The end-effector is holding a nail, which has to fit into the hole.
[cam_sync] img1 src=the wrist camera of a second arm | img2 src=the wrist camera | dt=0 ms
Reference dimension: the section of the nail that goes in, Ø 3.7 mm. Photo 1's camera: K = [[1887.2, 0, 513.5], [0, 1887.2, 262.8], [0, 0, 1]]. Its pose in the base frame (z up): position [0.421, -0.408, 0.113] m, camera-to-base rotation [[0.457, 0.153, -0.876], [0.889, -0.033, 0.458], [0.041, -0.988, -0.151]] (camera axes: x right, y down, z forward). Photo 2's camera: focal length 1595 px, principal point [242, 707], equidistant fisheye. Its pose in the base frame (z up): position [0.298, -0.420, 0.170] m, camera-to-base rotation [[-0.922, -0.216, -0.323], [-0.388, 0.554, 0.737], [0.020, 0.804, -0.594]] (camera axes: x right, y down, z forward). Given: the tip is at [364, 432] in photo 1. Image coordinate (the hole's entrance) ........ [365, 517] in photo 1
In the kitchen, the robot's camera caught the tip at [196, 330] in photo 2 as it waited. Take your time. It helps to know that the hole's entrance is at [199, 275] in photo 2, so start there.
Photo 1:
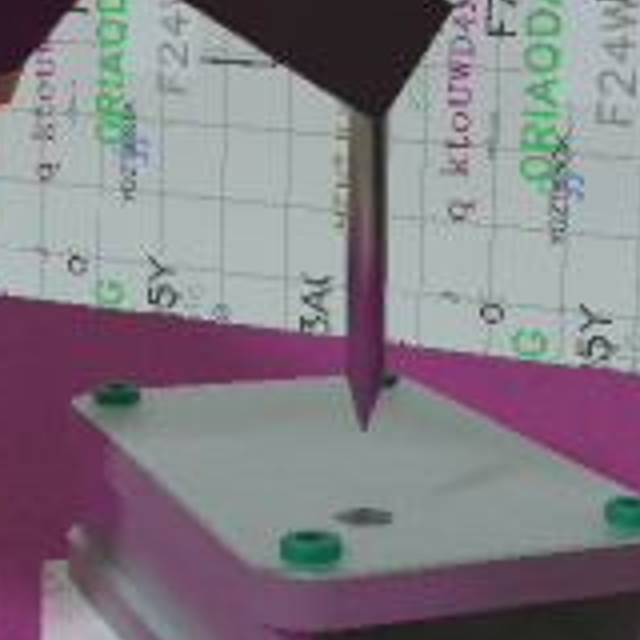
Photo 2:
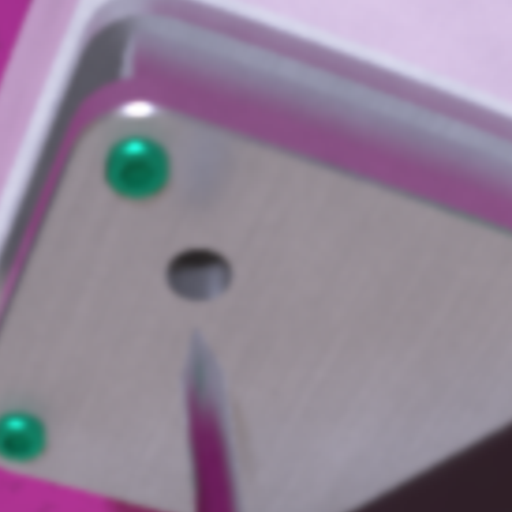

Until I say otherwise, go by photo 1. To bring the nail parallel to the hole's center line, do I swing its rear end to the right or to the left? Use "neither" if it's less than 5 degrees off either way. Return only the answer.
neither
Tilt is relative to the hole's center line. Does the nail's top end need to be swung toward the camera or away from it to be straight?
The top end needs to be swung toward the camera.
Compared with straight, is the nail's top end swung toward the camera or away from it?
The top end is swung away from the camera.
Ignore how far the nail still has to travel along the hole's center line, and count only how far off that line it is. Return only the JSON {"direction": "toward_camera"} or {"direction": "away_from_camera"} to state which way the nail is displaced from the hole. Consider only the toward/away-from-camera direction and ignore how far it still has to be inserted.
{"direction": "toward_camera"}
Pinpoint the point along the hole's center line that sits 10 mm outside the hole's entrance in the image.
[369, 411]
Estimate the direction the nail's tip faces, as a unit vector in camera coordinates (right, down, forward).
[-0.02, 1.00, 0.04]
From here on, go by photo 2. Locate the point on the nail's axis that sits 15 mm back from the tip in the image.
[214, 470]
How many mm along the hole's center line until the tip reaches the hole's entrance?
8.2 mm
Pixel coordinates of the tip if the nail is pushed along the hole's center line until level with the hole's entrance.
[196, 268]
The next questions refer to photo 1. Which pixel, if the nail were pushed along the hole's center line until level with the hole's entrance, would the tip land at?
[361, 519]
